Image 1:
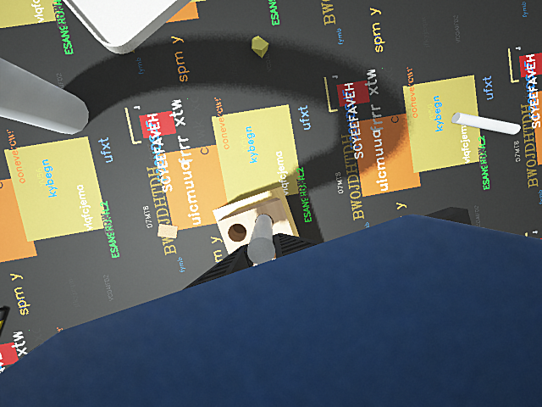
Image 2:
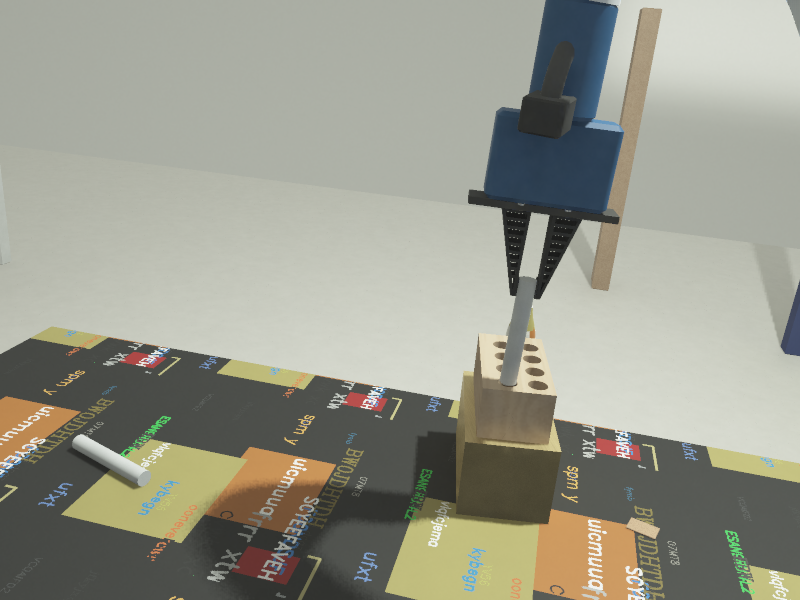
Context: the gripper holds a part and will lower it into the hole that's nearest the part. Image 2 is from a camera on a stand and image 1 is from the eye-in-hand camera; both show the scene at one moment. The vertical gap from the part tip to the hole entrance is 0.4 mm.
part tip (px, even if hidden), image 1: [263, 221]
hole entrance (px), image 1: [264, 223]
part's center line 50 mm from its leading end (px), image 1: [262, 234]
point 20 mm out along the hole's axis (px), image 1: [264, 227]
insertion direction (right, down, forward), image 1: [-0.06, -0.06, 1.00]
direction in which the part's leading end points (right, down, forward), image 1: [-0.02, -0.08, 1.00]
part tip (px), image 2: [507, 382]
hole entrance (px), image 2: [507, 382]
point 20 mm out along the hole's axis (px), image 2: [510, 359]
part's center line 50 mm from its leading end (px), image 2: [518, 325]
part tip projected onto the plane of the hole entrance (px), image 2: [507, 383]
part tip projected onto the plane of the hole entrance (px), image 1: [263, 221]

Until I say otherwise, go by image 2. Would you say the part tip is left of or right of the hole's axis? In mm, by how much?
right, 0.2 mm

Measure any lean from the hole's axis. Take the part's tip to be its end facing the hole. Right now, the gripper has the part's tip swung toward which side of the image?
Left
